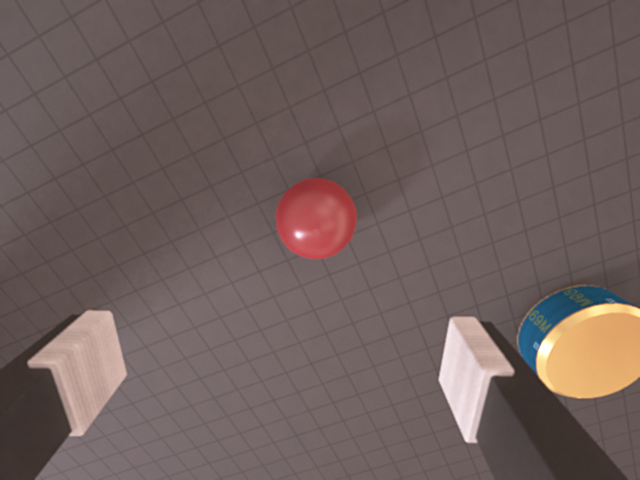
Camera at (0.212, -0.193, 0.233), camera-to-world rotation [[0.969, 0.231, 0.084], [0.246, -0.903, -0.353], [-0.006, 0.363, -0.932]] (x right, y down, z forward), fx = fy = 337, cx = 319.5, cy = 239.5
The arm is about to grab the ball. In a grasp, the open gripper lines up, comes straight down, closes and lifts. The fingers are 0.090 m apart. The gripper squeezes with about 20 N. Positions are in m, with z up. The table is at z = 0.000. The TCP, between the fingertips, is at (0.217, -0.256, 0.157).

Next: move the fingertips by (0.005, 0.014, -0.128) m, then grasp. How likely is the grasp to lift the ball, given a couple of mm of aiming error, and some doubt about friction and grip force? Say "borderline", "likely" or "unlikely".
borderline

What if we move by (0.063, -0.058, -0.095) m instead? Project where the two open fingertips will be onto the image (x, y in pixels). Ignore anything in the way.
(307, 339) and (453, 342)

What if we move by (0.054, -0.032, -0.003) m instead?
(286, 448) and (557, 453)

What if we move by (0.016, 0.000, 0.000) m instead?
(178, 356) and (497, 361)

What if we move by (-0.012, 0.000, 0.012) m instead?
(42, 367) and (415, 373)

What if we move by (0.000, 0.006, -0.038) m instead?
(177, 265) and (416, 269)

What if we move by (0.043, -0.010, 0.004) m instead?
(261, 410) and (574, 416)

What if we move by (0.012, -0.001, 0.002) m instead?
(161, 361) and (488, 366)

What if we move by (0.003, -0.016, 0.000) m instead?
(127, 390) and (431, 395)
